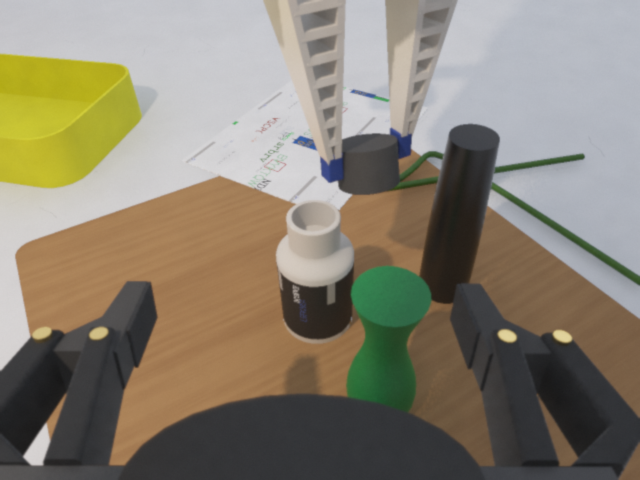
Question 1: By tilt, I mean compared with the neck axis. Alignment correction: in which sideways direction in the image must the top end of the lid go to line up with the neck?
Right
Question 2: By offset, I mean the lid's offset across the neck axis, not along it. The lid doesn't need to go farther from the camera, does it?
No, it doesn't.
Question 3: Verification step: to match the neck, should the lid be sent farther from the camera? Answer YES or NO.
NO
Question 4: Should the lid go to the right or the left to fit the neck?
It should go to the left.
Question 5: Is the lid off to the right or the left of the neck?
It's off to the right.
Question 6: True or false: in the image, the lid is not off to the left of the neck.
True
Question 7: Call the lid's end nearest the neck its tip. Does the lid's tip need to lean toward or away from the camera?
It needs to lean away from the camera.
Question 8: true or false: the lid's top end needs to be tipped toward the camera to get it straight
true
